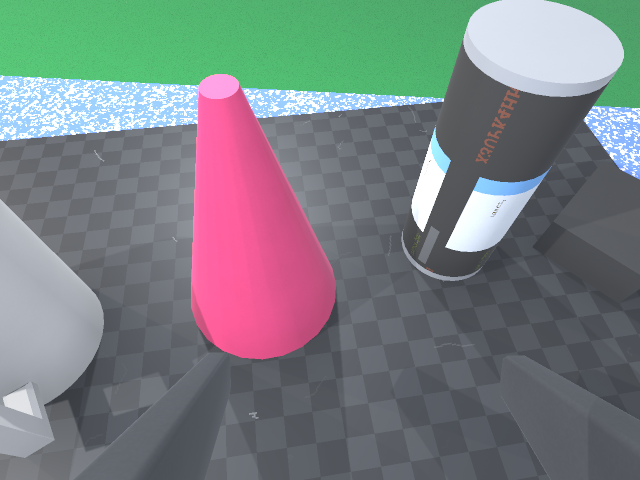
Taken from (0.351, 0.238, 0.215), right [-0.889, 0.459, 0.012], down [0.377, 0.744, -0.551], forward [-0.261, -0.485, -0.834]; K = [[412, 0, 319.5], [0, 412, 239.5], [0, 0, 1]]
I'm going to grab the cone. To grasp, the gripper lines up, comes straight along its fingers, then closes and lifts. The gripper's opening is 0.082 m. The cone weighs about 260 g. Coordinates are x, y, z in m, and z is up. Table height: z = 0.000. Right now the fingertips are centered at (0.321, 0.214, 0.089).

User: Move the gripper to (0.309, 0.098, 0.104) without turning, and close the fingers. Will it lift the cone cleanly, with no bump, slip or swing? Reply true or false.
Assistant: true

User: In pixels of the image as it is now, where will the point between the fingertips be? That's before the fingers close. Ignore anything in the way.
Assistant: (251, 98)

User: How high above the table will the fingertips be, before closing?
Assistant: 0.104 m

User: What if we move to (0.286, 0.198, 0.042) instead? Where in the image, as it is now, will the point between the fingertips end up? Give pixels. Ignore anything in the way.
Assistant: (402, 333)

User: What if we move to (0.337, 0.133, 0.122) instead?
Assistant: (204, 139)
